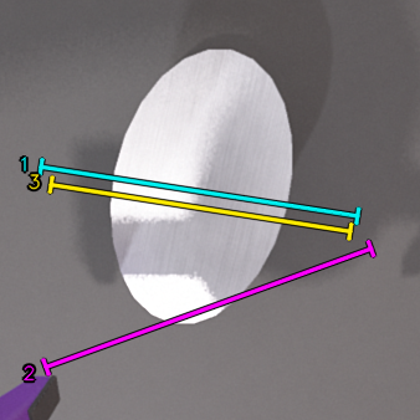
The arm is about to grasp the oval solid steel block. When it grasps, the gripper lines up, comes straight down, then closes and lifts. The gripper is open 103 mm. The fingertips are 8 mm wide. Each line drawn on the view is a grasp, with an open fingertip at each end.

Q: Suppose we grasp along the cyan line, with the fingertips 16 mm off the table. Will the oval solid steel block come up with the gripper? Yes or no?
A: Yes
